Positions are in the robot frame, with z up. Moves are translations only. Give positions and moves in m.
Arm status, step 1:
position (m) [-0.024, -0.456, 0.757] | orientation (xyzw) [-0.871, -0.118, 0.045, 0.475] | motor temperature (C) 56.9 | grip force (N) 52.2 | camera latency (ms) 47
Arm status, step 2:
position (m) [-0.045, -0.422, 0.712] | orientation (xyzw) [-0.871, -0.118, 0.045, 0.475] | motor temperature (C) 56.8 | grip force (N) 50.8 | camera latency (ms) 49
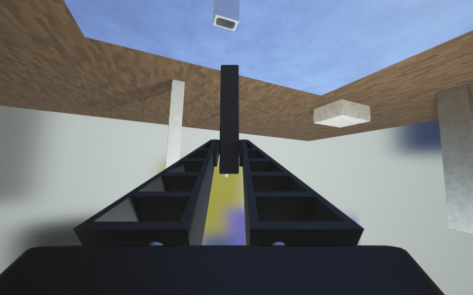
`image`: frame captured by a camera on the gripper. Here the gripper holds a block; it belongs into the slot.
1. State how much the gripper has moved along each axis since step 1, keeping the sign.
[-0.021, 0.034, -0.045]
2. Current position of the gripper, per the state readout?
[-0.045, -0.422, 0.712]
